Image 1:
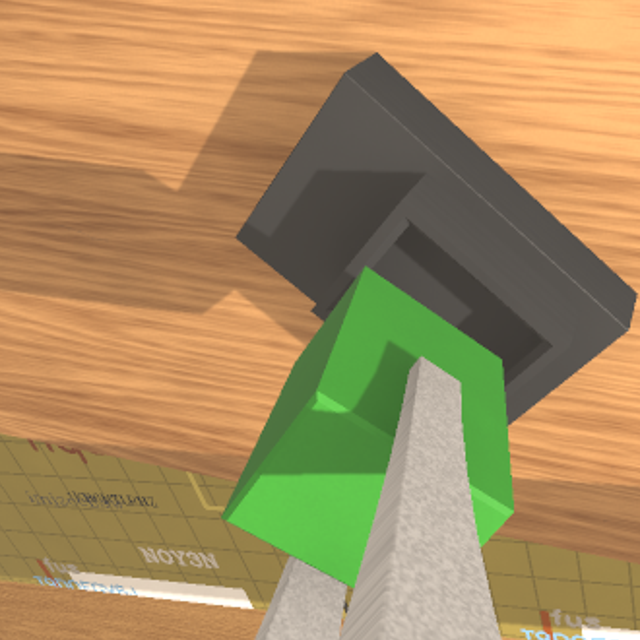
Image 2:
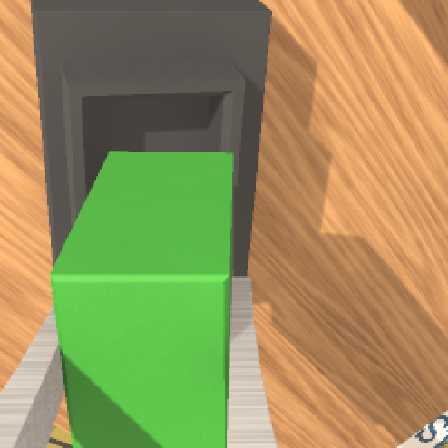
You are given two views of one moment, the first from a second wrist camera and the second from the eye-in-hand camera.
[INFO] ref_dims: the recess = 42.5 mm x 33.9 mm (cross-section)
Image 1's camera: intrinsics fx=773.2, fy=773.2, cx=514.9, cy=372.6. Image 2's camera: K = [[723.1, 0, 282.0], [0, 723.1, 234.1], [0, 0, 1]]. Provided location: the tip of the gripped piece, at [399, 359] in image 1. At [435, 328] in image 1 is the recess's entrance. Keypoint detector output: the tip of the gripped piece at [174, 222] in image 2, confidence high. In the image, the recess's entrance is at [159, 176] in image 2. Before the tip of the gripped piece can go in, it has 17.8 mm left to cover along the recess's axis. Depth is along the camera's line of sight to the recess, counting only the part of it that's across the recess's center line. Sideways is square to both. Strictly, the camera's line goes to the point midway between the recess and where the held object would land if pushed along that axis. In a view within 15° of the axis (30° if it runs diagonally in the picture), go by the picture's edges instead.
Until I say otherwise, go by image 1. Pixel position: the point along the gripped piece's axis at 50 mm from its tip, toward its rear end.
[375, 482]
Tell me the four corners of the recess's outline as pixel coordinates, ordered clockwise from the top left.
[406, 227], [541, 345], [460, 415], [334, 312]
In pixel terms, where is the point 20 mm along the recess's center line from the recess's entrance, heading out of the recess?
[407, 373]
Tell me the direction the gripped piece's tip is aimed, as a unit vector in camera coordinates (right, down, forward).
[-0.05, -0.44, 0.90]
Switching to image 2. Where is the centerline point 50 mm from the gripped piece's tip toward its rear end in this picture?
[152, 338]
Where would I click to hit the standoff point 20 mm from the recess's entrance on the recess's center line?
[176, 215]
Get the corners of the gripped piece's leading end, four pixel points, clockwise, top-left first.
[114, 154], [229, 155], [230, 285], [124, 285]
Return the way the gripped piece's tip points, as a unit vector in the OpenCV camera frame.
[-0.05, -0.44, 0.90]
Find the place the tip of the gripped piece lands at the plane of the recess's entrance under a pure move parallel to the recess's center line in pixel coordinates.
[159, 187]
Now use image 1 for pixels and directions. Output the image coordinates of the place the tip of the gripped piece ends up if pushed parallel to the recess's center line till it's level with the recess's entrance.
[425, 319]
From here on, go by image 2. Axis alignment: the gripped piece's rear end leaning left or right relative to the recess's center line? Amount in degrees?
left, 14°
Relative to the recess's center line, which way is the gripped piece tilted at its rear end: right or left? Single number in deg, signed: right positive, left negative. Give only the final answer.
-14
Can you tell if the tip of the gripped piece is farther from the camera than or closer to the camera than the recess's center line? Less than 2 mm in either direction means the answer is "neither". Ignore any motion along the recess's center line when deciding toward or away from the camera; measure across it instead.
farther
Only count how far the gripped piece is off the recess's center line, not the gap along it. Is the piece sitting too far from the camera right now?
Yes
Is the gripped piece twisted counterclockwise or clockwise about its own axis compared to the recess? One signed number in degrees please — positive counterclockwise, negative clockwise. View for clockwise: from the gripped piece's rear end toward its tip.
3
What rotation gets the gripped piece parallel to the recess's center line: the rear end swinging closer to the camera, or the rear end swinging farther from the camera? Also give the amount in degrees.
farther, 13°
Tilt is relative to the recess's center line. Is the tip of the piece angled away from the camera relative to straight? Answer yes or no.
yes
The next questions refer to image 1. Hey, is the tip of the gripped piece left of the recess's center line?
yes
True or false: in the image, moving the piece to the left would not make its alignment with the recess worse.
False
